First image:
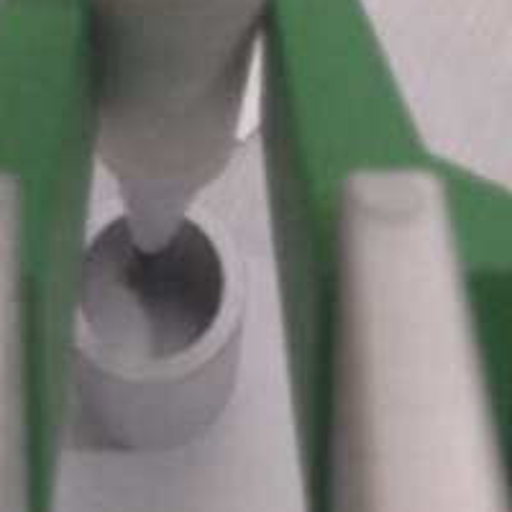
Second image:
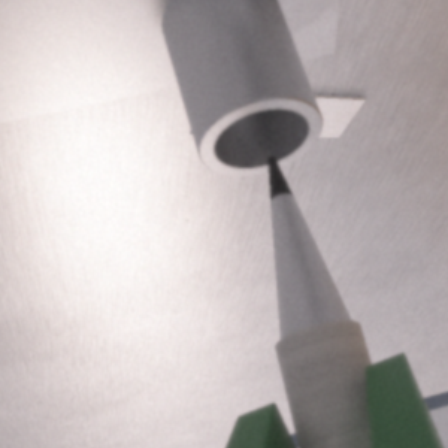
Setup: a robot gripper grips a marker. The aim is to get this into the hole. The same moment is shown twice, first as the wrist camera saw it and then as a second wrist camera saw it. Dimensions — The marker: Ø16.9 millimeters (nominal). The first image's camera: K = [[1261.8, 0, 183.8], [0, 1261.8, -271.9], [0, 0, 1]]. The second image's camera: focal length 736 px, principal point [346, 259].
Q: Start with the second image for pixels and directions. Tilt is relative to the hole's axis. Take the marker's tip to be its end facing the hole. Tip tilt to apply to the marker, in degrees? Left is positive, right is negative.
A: +3.6°
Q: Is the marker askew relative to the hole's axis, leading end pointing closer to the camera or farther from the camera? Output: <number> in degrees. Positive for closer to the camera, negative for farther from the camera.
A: 2.3
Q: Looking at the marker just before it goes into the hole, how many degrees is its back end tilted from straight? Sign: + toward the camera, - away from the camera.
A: -2.3°
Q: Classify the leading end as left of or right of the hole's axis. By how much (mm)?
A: right, 1 mm
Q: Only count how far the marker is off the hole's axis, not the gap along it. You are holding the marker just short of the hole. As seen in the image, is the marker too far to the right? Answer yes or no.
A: Yes
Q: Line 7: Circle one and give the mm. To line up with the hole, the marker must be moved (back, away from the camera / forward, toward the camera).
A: Forward, toward the camera, 1 mm
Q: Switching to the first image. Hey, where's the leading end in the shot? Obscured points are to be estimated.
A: [147, 263]
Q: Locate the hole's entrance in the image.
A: [151, 281]
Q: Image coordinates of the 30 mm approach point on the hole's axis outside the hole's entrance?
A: [147, 194]
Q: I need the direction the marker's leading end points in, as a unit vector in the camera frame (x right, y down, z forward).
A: [-0.07, 0.70, 0.71]
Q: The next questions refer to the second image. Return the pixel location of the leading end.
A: [271, 158]
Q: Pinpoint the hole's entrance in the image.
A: [262, 140]
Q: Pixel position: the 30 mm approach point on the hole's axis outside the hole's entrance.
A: [304, 265]
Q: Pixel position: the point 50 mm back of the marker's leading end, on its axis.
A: [331, 389]
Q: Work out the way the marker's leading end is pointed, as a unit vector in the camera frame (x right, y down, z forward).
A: [-0.26, -0.90, 0.34]
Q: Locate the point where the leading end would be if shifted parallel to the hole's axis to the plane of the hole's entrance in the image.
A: [265, 141]
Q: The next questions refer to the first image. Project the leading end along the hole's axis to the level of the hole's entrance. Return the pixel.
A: [147, 274]
